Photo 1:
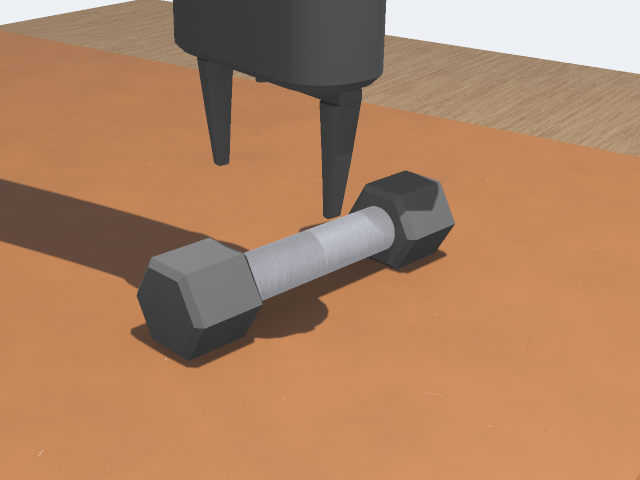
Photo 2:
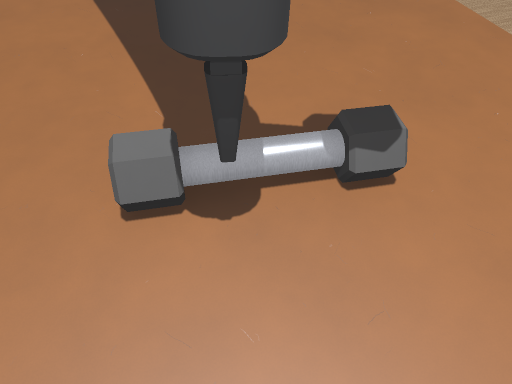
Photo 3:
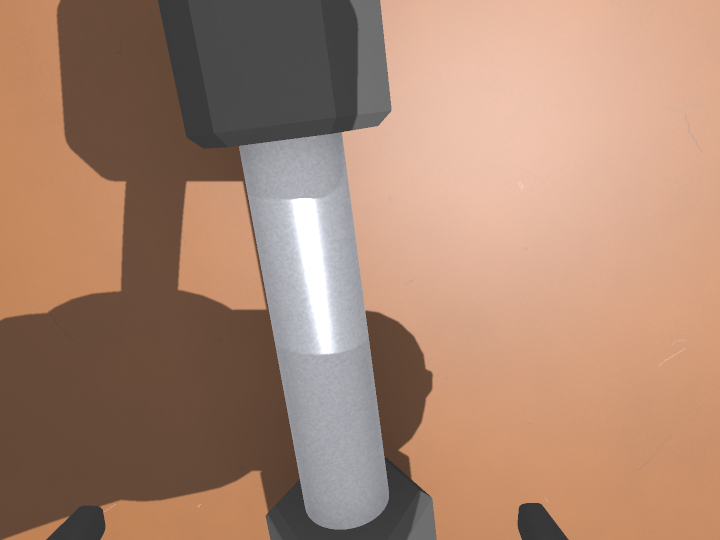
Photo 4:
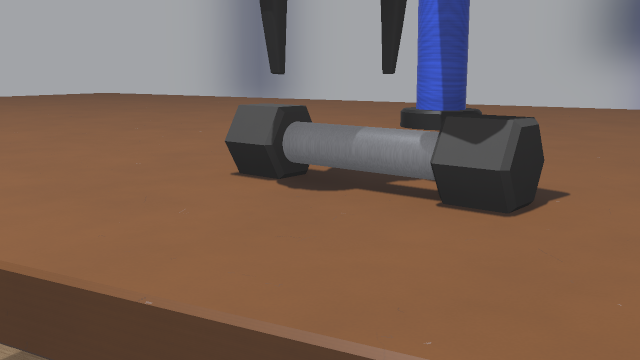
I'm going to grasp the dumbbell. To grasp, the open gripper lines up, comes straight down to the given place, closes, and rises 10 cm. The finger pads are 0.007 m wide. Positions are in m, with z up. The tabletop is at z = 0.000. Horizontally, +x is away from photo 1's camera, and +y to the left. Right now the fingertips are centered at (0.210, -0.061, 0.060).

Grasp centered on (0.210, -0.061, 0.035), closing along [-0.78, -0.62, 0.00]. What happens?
The fingers miss it, and close on air.
